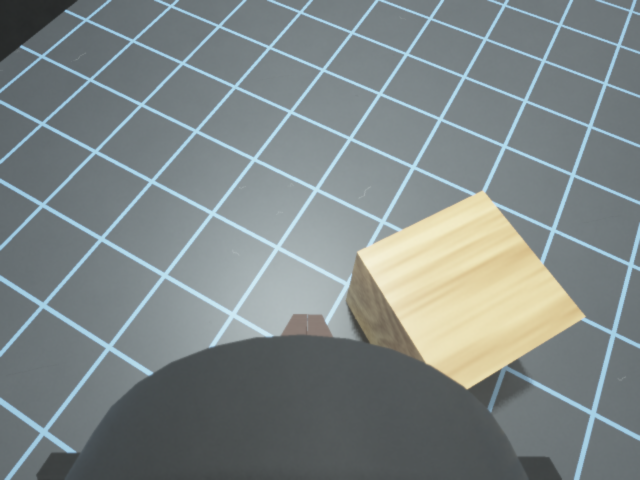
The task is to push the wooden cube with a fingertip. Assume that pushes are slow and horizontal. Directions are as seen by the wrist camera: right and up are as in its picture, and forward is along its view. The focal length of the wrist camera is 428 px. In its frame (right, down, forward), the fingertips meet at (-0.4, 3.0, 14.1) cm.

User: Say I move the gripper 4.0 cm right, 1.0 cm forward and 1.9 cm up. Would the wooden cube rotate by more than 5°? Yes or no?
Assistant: Yes
